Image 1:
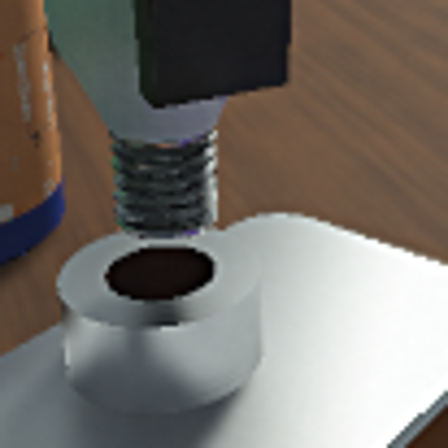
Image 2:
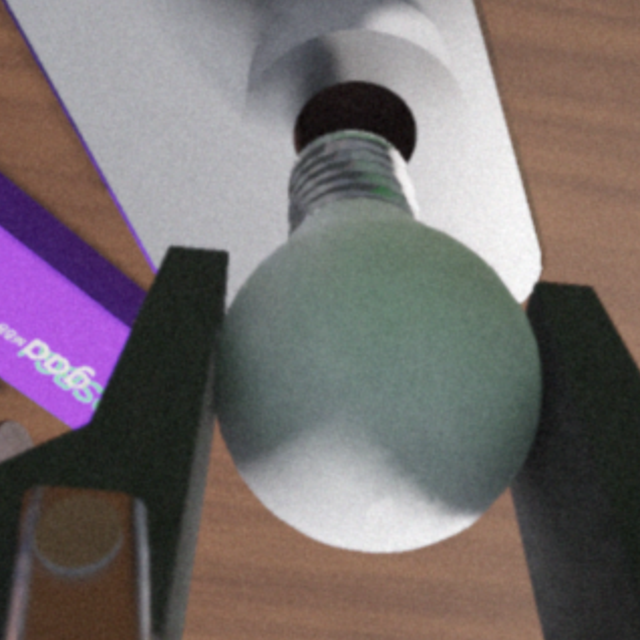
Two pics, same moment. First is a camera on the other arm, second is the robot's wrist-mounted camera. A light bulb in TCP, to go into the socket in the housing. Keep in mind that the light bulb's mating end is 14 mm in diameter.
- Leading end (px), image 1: (167, 219)
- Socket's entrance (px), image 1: (161, 271)
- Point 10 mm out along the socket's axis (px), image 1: (156, 208)
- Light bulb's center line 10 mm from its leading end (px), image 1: (163, 151)
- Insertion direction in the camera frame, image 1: [-0.04, 0.92, 0.39]
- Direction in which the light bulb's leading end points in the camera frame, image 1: [-0.04, 0.94, 0.35]
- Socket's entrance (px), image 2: (355, 137)
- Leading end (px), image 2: (347, 180)
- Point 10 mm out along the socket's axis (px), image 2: (359, 180)
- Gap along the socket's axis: 8.6 mm
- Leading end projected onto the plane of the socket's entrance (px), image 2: (344, 144)
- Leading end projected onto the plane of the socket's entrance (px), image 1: (170, 273)

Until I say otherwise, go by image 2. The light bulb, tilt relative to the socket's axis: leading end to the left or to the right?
Left

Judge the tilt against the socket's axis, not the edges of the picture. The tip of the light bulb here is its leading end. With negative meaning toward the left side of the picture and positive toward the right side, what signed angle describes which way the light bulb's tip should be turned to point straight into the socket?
+2.0°

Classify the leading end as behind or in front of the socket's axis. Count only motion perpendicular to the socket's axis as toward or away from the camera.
Behind

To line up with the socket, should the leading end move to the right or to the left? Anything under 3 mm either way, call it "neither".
neither

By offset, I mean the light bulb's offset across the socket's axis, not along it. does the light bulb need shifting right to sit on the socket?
yes

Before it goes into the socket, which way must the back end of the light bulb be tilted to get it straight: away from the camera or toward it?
The back end must be tilted 1.9° toward the camera.

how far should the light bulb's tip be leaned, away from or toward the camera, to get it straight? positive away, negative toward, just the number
+1.9°

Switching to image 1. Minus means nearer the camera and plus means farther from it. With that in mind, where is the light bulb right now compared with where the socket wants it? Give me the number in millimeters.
-0.8 mm

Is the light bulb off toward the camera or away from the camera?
toward the camera
